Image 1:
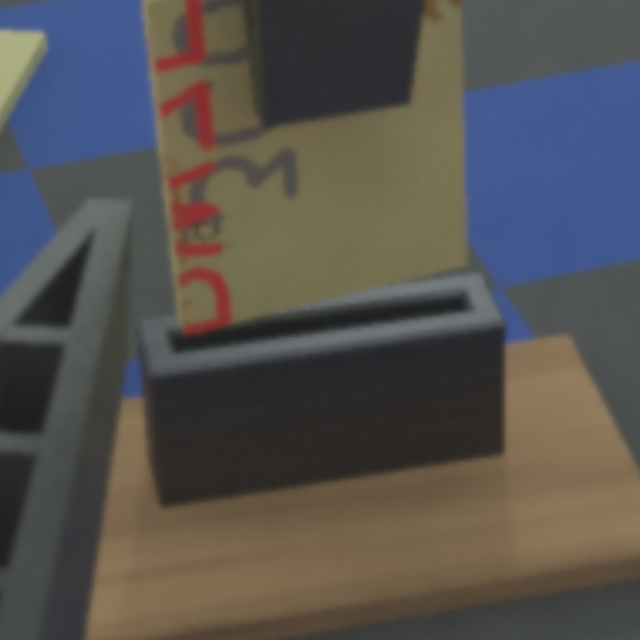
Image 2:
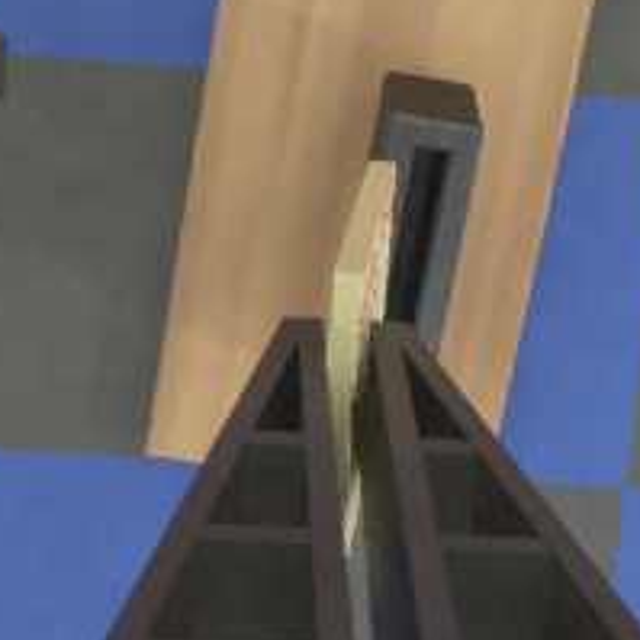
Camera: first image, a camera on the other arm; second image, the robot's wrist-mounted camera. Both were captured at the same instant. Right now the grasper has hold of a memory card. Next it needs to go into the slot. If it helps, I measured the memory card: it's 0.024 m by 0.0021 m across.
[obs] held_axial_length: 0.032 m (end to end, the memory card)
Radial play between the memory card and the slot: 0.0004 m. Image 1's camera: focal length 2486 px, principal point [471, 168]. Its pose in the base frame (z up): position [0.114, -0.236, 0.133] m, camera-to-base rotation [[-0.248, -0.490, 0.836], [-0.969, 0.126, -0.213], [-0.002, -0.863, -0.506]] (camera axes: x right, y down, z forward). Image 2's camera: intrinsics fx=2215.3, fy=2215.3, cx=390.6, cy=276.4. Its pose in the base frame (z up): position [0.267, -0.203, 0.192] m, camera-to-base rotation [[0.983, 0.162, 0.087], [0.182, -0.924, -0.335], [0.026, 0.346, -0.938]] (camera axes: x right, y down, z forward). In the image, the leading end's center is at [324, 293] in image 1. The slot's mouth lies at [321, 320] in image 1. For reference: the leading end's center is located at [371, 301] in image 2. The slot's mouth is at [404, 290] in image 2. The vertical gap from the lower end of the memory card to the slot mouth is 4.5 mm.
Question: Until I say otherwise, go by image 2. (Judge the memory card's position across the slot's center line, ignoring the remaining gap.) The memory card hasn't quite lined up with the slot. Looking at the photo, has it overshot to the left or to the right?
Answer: It has overshot to the left.

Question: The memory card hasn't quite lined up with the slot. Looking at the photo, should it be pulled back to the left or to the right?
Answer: It should be pulled back to the right.

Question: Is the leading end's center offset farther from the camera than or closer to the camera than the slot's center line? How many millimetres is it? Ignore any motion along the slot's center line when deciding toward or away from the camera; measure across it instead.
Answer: Closer, 0.9 mm

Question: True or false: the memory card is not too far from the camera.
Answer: True

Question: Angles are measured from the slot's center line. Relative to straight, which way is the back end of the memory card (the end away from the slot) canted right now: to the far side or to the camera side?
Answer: Camera side

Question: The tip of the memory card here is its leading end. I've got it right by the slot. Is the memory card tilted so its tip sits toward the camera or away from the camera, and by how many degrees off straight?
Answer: Tip away from the camera, 4°

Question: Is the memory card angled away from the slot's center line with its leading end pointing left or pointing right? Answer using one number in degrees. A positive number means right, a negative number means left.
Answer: 5

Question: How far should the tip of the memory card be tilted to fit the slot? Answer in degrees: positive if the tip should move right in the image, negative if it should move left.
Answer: -5°

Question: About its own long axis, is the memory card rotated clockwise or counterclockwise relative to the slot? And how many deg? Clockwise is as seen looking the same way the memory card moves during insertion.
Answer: Counterclockwise, 6°

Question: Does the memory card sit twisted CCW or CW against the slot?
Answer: It sits twisted 6° CCW.
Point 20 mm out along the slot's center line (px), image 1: [313, 110]
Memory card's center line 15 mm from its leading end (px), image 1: [314, 144]
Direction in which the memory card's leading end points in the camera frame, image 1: [0.02, 0.80, 0.60]
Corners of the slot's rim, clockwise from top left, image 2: [414, 148], [448, 154], [393, 425], [361, 420]
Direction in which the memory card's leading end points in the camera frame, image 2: [0.07, -0.29, 0.96]
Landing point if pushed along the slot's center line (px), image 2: [370, 282]
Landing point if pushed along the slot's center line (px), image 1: [326, 339]

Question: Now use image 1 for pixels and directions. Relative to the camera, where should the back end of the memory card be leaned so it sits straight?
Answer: Away from the camera

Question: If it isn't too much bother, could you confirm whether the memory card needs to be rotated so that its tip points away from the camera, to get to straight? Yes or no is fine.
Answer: No
